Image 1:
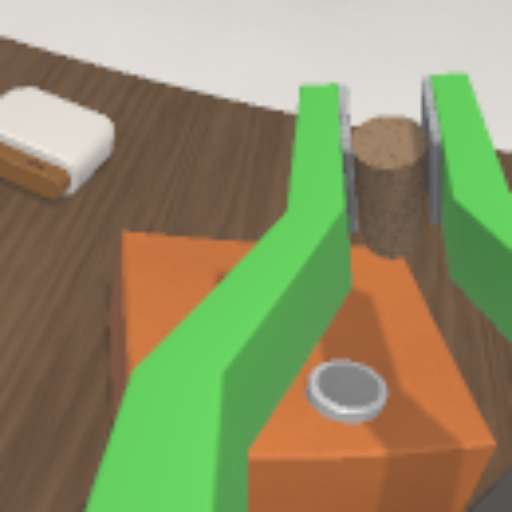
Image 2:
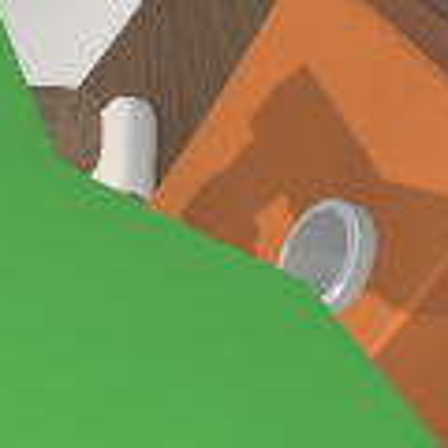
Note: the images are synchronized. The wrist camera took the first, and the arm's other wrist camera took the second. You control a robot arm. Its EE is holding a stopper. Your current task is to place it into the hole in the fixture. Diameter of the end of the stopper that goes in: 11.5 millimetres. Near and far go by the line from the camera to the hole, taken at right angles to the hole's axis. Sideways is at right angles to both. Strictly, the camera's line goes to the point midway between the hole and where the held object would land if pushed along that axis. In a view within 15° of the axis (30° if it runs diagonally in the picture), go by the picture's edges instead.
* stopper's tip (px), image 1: [393, 237]
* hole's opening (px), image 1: [348, 385]
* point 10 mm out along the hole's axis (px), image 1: [361, 349]
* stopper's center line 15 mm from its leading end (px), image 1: [391, 182]
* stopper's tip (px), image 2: [85, 132]
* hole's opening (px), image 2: [314, 256]
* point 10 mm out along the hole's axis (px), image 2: [247, 238]
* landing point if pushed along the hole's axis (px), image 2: [306, 206]
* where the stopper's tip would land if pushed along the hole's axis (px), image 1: [353, 359]
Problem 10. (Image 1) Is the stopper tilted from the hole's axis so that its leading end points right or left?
right
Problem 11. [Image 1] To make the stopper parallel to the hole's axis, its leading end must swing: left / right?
left
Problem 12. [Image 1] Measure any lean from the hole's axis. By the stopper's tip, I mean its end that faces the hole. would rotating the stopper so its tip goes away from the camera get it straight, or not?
no
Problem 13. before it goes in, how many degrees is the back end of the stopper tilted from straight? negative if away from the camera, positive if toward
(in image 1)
+19°
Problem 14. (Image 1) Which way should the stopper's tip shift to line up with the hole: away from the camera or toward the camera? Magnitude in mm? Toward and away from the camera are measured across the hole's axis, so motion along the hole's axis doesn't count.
7.7 mm toward
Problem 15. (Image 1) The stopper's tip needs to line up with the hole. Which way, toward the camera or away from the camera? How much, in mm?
7.7 mm toward
